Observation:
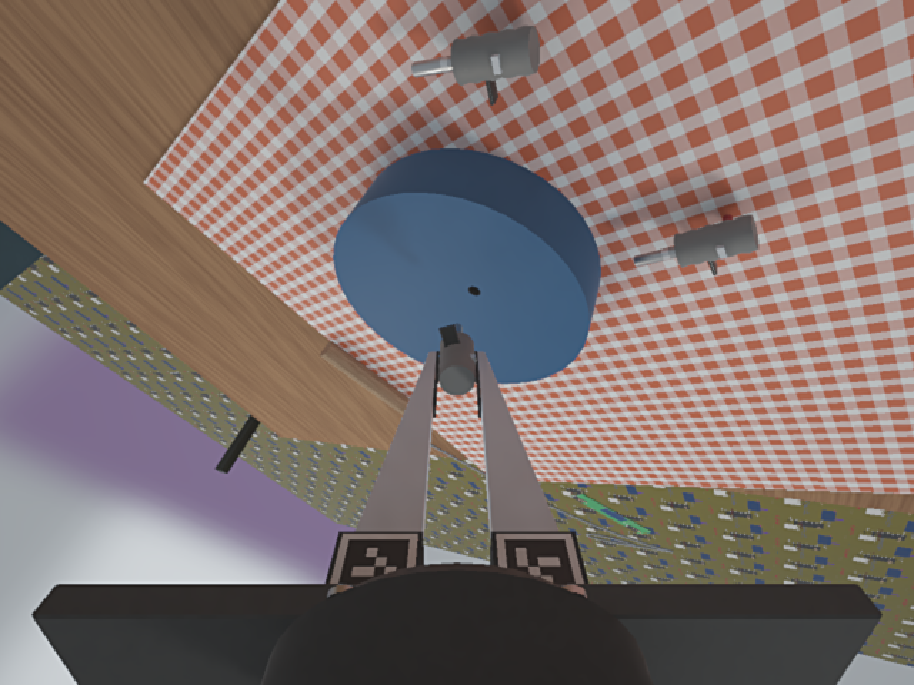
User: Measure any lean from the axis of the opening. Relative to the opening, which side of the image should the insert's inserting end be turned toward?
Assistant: Right
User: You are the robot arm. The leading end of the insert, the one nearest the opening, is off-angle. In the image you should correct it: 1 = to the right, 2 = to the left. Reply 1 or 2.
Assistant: 1
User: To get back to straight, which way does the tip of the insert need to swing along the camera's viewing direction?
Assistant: Toward the camera
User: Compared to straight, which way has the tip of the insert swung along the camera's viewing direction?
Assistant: Away from the camera
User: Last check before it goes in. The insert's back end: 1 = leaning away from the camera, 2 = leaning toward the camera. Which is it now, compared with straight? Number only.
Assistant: 2
